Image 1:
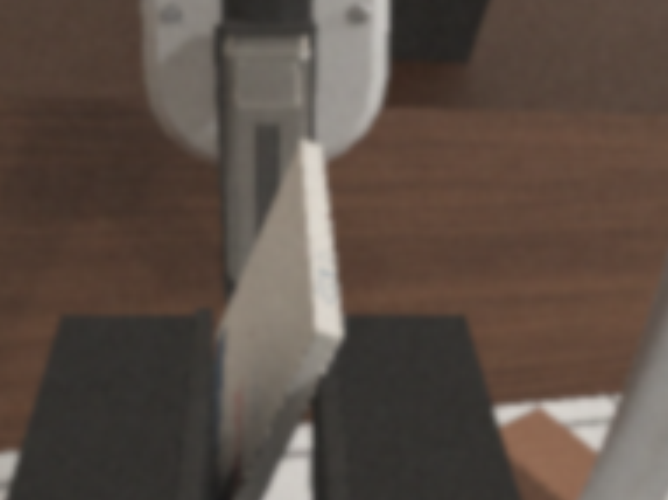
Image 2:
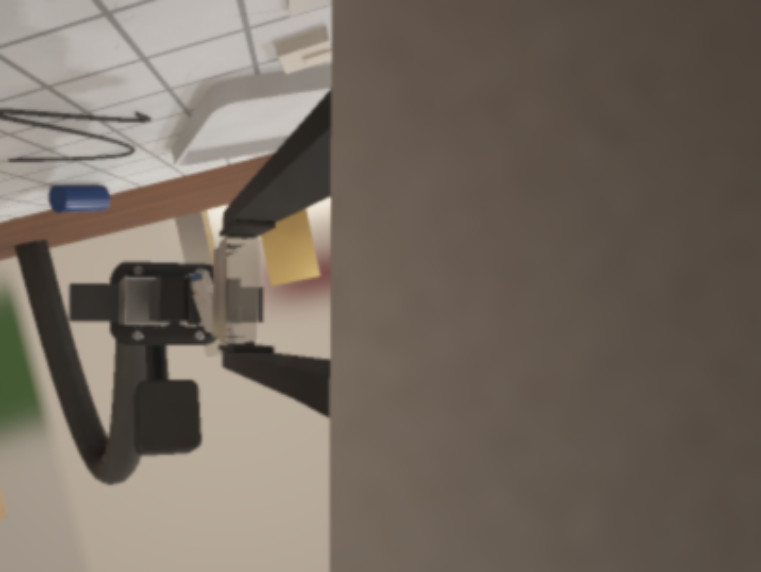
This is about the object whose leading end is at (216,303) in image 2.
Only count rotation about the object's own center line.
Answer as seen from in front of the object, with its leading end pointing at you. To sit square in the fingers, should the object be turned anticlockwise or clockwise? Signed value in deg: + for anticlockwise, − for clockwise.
-21
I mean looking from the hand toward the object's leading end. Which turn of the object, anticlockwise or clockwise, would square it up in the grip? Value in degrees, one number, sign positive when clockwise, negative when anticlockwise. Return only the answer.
-21
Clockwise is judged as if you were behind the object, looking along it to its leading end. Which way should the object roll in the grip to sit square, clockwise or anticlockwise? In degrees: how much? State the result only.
21 degrees anticlockwise
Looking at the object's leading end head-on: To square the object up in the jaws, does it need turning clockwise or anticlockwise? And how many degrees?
21 degrees clockwise
